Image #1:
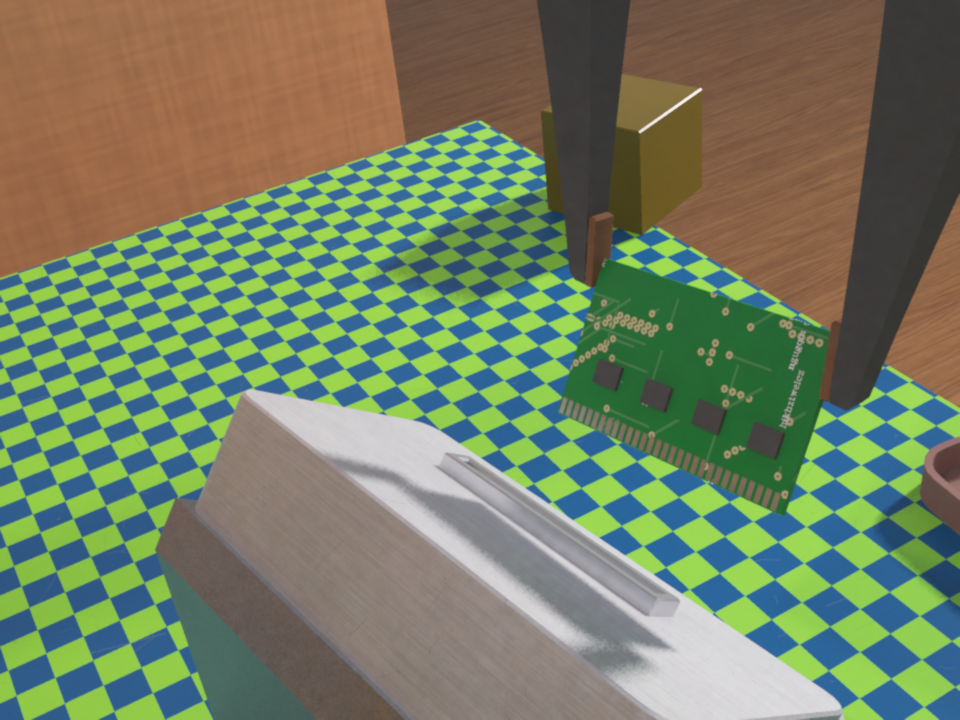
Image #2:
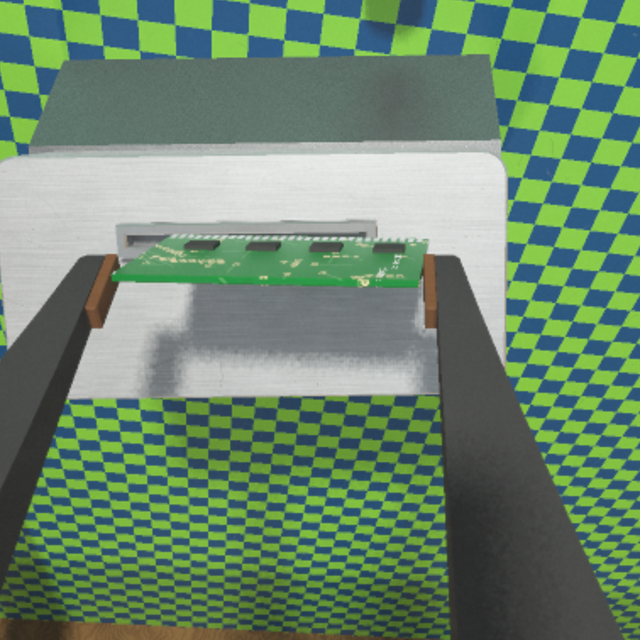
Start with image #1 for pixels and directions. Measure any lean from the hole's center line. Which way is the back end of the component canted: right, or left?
It's canted left.
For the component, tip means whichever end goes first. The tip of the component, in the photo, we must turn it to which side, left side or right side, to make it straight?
left
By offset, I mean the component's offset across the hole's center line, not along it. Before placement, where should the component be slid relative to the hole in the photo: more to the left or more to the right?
It should be slid more to the left.
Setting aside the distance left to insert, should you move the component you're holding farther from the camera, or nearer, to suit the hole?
Farther
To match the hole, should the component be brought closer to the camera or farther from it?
Farther
